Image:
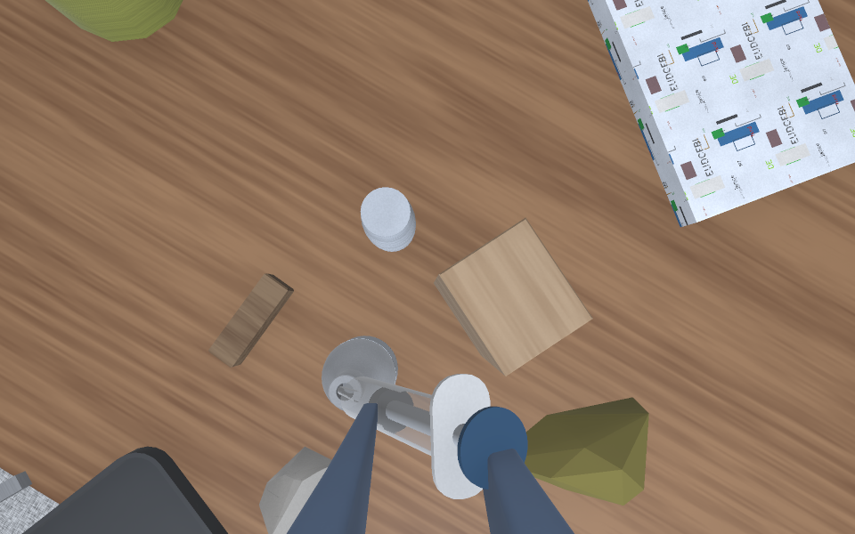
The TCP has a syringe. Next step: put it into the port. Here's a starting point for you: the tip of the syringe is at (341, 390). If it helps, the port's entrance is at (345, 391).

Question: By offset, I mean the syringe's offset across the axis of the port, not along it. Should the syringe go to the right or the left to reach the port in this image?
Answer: The right
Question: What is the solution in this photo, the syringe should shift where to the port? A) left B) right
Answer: B
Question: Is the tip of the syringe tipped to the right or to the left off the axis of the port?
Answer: Left
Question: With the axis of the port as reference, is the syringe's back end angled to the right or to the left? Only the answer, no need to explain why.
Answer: Right
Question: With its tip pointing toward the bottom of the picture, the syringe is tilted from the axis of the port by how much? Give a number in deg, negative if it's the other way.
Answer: 0.7
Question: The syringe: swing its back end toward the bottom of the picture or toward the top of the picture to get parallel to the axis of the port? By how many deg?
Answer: Down, 0.7 deg
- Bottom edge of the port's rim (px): (344, 400)
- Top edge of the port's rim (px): (345, 382)
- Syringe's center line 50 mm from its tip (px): (388, 408)
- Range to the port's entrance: 24.8 cm
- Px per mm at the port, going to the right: 2.4
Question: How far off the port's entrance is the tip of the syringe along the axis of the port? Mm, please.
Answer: Can't tell exactly when looking along the axis: probably 0 to 13 mm. A look from the side would help.
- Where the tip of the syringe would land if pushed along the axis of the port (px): (341, 389)
